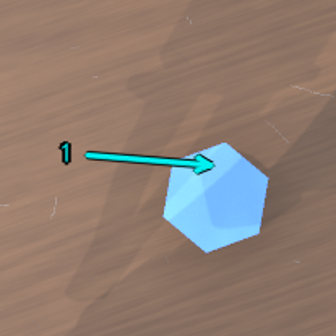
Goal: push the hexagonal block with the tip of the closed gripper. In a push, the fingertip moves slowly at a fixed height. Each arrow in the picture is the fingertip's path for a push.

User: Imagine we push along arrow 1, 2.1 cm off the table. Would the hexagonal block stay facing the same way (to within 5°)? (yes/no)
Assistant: no
